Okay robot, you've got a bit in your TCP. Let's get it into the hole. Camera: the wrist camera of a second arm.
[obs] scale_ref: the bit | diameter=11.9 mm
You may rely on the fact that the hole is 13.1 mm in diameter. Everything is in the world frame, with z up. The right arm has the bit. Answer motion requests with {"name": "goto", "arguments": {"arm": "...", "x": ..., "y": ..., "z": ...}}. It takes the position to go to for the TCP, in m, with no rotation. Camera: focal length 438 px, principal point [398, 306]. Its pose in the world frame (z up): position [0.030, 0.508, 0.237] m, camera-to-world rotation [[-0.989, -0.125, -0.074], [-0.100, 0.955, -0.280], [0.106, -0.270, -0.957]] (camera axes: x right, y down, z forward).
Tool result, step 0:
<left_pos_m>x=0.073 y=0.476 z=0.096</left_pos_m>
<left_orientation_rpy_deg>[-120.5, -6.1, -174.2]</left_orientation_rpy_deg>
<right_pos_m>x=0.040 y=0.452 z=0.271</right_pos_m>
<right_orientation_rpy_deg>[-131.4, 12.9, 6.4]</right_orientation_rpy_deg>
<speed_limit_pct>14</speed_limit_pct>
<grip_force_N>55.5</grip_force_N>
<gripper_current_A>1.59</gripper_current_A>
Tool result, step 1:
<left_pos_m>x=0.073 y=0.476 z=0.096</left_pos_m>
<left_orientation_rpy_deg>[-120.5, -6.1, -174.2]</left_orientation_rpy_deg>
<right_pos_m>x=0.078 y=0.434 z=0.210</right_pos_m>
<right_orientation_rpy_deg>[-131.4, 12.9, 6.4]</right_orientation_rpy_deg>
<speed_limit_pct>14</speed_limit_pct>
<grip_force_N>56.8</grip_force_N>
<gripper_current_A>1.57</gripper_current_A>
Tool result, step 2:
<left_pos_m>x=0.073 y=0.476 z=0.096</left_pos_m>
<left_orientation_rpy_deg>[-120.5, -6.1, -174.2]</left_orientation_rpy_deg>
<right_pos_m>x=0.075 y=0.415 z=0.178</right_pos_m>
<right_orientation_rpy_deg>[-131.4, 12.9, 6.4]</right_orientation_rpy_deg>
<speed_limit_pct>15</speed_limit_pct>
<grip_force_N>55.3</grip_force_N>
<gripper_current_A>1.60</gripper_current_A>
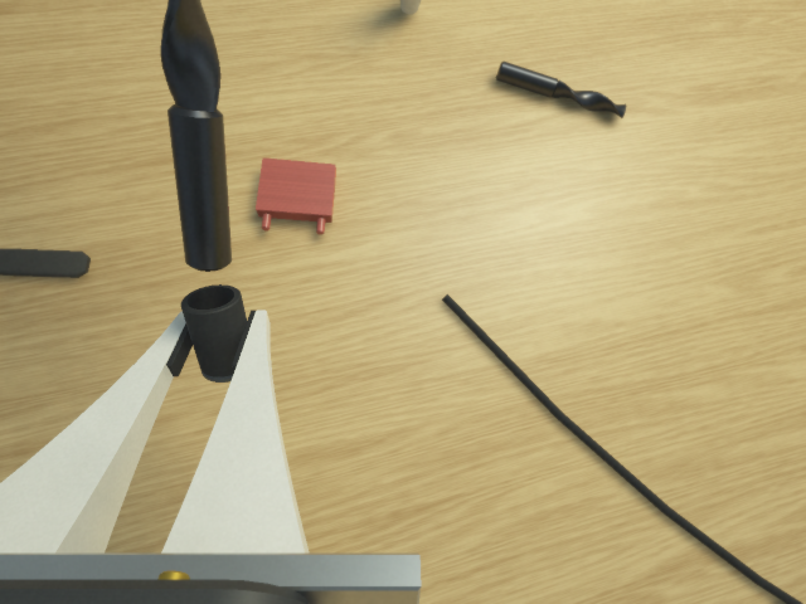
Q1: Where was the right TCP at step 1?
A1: x=0.078 y=0.434 z=0.210
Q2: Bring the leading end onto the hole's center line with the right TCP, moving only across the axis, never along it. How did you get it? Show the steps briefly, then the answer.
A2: Now at x=0.075 y=0.415 z=0.178
Move by x=0.003 y=-0.001 z=-0.001
x: 0.075 + 0.003 = 0.078
y: 0.415 - 0.001 = 0.414
z: 0.178 - 0.001 = 0.177
Answer: {"name": "goto", "arguments": {"arm": "right", "x": 0.078, "y": 0.414, "z": 0.177}}
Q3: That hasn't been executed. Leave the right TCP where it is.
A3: {"name": "goto", "arguments": {"arm": "right", "x": 0.075, "y": 0.415, "z": 0.178}}
